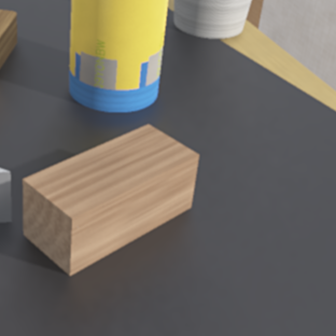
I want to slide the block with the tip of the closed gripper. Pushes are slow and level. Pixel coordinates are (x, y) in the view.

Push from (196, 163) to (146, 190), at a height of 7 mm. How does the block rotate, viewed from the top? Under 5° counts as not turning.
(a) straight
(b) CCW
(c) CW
a

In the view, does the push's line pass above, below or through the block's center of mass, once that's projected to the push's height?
Through it

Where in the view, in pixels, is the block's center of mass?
(112, 194)

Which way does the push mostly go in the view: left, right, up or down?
left
